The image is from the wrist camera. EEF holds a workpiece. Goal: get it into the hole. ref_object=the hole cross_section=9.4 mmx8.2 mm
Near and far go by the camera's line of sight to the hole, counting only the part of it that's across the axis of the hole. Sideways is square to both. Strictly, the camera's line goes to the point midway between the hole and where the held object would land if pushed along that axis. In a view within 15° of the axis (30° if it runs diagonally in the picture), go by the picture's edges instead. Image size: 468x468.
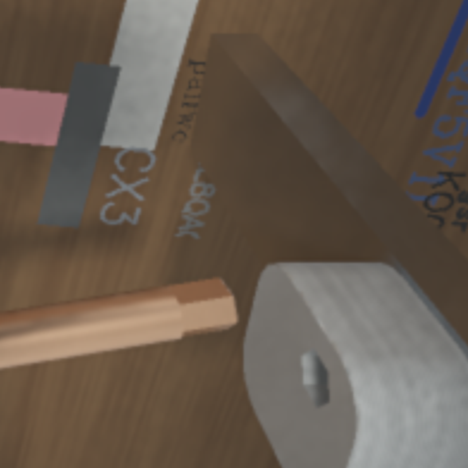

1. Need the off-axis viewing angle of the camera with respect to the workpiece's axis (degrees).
66.2 degrees
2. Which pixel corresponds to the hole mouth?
(315, 378)
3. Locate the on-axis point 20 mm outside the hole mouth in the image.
(193, 378)
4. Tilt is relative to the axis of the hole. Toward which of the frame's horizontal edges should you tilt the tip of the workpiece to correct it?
Toward the bottom edge
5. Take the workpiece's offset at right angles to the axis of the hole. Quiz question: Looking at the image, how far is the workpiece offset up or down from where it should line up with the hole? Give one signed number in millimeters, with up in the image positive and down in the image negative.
+12 mm
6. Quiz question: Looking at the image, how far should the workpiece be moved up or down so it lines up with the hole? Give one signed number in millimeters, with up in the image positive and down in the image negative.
-12 mm
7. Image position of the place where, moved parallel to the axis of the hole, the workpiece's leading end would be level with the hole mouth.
(289, 302)
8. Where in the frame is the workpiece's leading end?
(226, 302)
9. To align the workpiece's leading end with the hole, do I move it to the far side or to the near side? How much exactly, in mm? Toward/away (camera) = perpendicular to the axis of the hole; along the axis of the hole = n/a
Near side, 5 mm
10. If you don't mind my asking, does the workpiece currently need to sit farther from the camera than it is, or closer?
closer
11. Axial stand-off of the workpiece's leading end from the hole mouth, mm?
11 mm
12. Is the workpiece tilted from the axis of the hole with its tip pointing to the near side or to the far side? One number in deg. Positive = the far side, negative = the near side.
2.2
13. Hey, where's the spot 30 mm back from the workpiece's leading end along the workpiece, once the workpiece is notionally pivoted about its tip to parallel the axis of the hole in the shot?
(53, 302)
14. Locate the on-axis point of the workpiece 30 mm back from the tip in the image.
(58, 330)
